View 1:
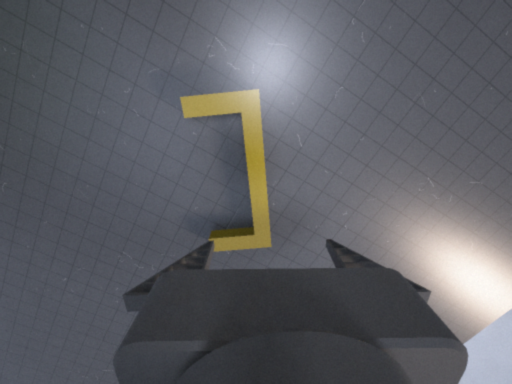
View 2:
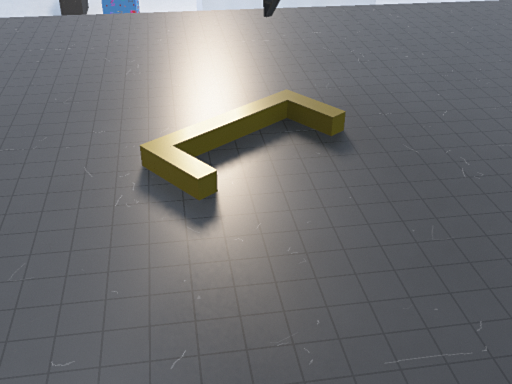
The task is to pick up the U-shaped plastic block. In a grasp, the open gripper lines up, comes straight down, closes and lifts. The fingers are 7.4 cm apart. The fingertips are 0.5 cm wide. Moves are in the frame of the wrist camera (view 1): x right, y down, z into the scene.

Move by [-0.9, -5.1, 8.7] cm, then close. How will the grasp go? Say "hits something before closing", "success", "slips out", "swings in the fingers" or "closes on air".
success

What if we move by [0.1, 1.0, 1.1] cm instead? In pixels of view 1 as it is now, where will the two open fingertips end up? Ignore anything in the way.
[218, 254] and [322, 252]

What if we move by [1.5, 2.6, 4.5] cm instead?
[241, 261] and [326, 260]

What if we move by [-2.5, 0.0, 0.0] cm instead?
[176, 243] and [288, 242]

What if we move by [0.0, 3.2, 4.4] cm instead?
[223, 269] and [309, 268]
